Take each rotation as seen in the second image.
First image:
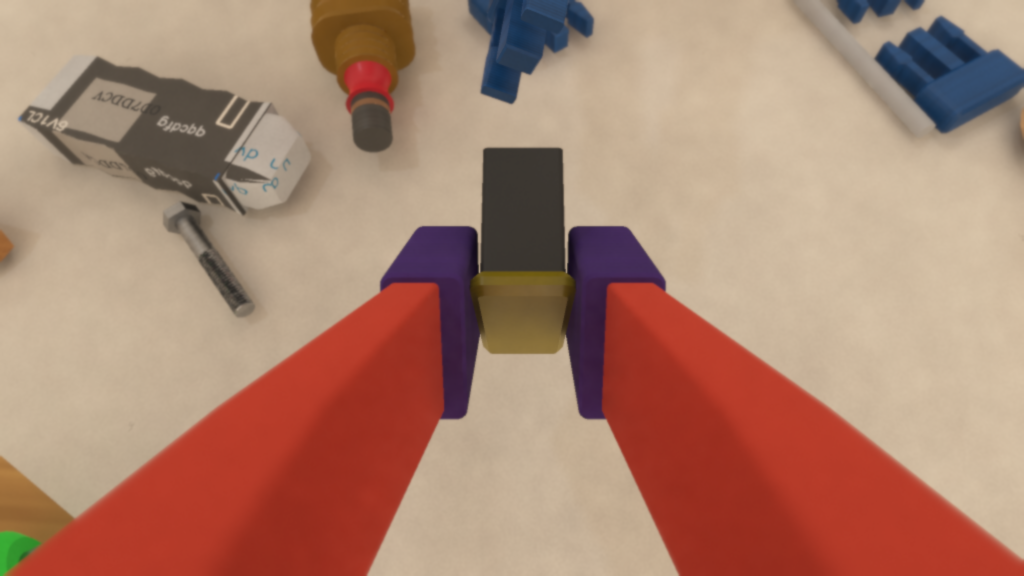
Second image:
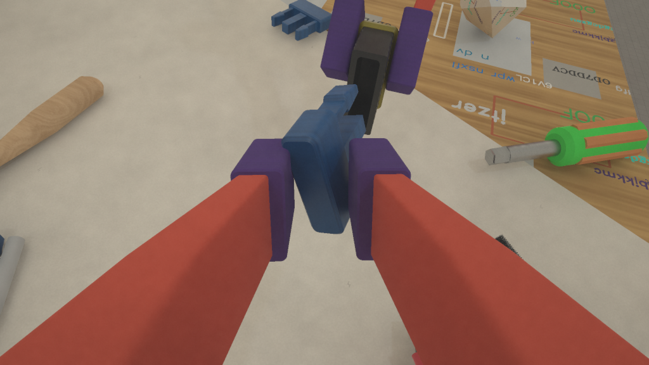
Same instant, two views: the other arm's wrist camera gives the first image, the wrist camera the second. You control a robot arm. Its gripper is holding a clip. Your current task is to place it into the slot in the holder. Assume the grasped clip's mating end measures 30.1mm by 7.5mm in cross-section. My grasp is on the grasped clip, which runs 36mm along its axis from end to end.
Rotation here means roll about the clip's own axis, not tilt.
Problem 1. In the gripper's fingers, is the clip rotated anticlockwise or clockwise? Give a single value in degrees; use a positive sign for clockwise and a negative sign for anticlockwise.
-15.1
